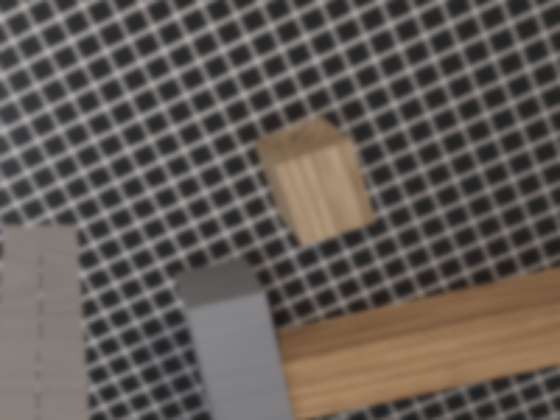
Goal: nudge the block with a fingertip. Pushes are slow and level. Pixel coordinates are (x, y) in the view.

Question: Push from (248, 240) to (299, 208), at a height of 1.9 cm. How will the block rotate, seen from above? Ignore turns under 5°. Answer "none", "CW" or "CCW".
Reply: CCW
